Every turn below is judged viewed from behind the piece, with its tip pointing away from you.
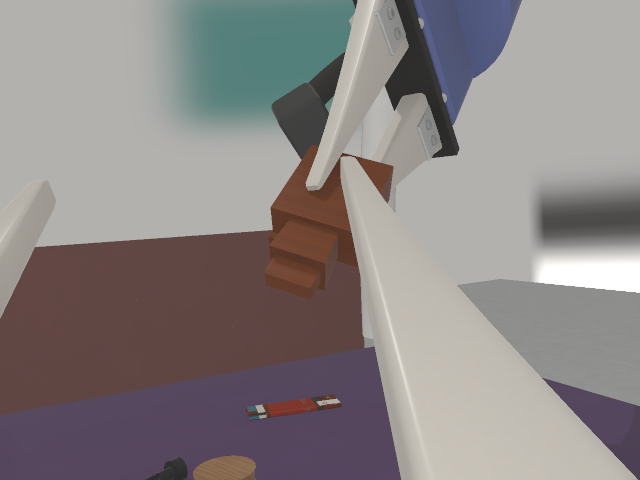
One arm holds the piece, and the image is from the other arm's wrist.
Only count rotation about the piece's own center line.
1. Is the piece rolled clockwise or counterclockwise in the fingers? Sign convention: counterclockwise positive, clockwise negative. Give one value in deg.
25

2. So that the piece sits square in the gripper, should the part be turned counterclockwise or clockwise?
clockwise
